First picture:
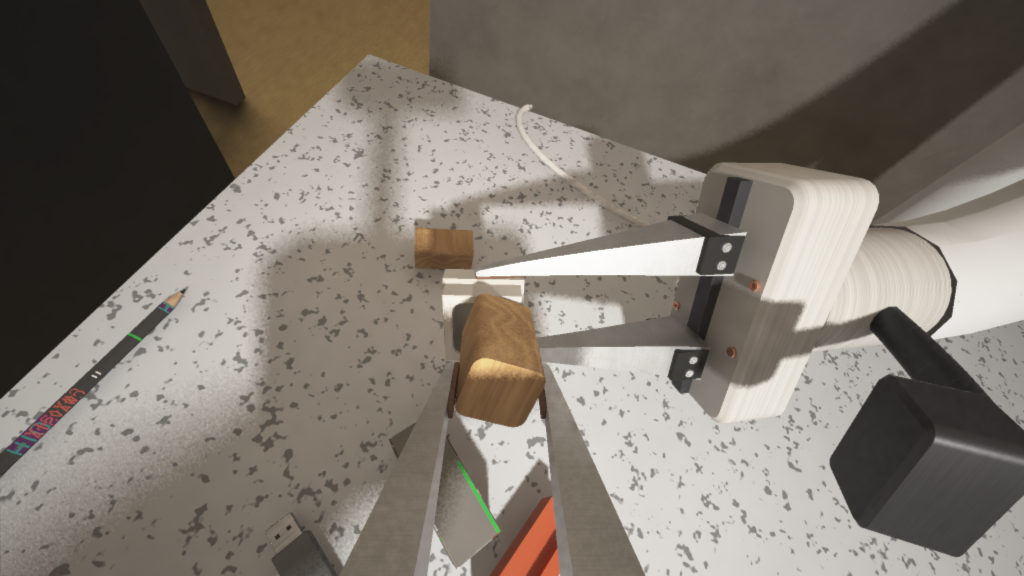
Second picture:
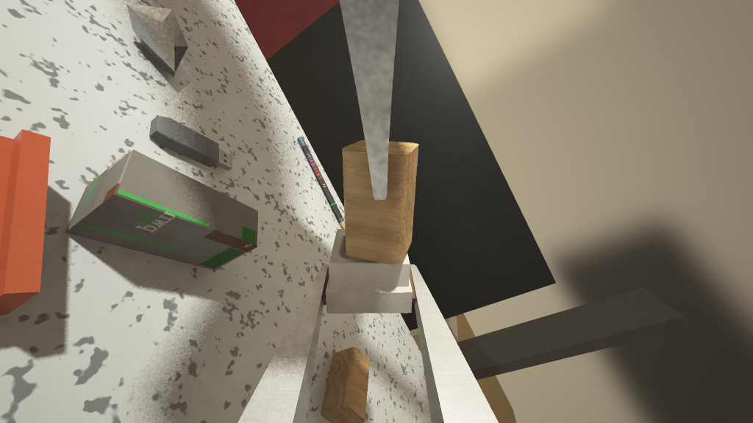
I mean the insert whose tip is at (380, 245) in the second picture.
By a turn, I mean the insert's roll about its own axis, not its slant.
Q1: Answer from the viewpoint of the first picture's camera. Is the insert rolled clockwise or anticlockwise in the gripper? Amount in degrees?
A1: 20 degrees clockwise
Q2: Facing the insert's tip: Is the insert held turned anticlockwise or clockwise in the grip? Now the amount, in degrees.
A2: 20 degrees anticlockwise
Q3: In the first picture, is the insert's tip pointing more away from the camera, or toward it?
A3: away
